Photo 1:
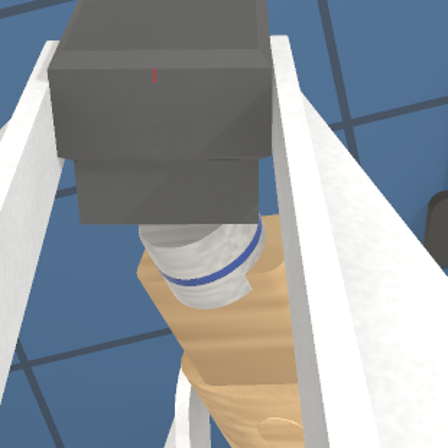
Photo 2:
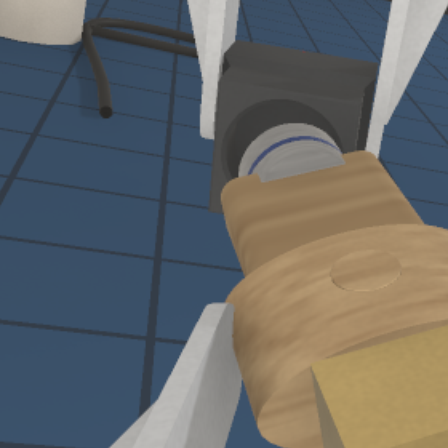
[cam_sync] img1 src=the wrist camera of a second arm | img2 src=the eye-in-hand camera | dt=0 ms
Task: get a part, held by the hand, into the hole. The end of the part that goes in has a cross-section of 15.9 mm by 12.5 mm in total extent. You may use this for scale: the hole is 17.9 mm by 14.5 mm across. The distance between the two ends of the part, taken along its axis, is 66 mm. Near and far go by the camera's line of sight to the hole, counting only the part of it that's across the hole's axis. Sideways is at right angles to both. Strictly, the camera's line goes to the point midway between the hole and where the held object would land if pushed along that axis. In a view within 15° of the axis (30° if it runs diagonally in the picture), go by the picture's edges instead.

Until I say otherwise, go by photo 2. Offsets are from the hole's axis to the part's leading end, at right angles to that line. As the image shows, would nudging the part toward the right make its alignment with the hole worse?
Yes
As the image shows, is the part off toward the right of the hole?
Yes
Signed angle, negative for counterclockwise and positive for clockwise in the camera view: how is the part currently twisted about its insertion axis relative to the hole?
-15°
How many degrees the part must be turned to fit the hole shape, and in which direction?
15° clockwise
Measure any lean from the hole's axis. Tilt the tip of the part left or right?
Right
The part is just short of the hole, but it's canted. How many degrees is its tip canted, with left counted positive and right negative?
+22°
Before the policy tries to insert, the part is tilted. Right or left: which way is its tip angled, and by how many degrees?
Left, 22 degrees
